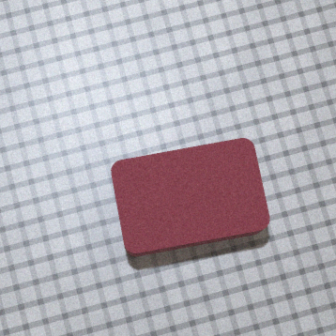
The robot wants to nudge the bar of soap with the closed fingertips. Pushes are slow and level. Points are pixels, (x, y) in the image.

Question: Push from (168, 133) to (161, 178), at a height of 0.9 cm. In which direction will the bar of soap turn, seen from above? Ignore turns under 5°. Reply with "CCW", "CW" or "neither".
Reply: CCW
